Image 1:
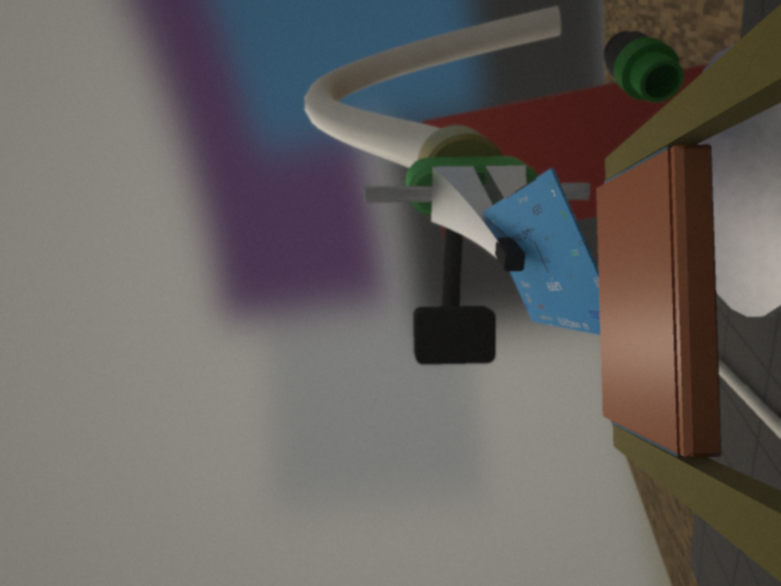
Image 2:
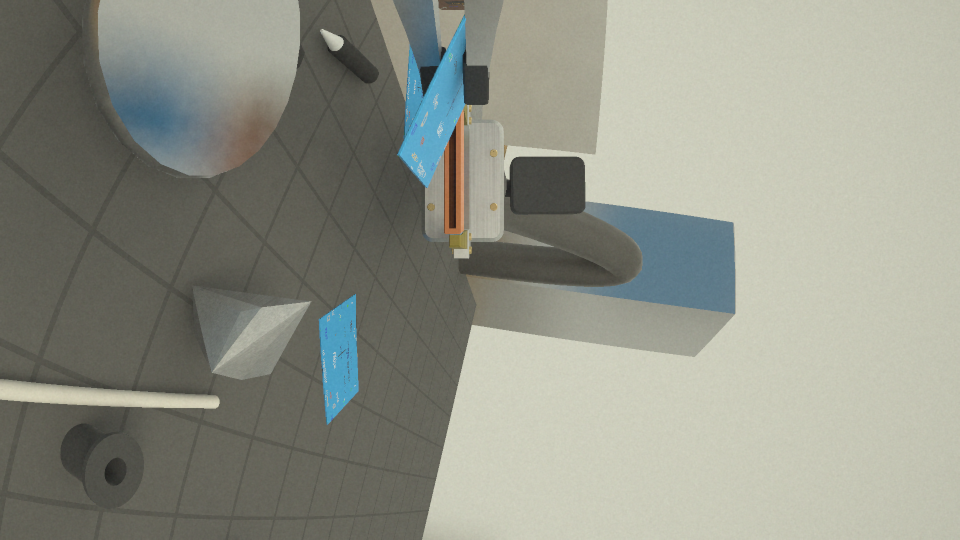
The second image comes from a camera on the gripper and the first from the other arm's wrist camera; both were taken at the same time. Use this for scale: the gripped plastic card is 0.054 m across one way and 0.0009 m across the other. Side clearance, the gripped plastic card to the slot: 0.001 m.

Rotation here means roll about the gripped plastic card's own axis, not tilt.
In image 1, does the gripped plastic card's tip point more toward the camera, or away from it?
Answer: Toward
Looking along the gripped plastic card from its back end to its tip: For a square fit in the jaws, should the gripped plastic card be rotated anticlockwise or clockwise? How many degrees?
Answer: 24° anticlockwise
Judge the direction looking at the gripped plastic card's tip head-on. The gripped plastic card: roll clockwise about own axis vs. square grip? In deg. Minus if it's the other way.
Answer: -24
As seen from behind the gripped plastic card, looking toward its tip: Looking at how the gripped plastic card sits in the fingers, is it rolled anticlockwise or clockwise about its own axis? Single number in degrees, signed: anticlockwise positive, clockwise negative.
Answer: -24
